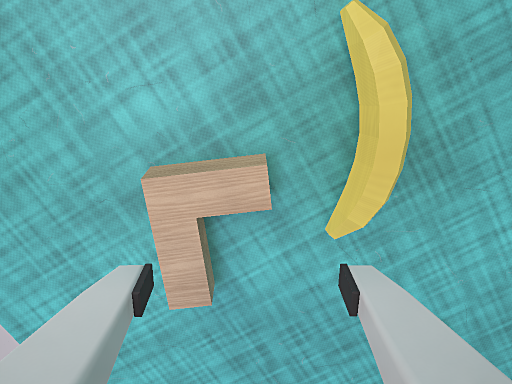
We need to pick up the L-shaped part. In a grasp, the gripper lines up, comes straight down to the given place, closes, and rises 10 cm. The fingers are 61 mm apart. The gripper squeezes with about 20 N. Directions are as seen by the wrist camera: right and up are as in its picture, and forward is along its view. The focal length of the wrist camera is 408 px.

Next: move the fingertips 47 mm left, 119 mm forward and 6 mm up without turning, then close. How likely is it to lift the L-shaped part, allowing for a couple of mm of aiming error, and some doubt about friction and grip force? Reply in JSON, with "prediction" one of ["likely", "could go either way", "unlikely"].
{"prediction": "could go either way"}

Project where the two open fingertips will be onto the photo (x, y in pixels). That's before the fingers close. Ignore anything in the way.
(125, 225) and (223, 225)

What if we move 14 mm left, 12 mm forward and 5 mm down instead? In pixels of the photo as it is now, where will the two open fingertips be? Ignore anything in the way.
(123, 281) and (294, 281)

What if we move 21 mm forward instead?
(167, 263) and (327, 263)

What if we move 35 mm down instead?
(153, 382) and (338, 381)

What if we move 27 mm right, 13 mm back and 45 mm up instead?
(235, 129) and (439, 131)
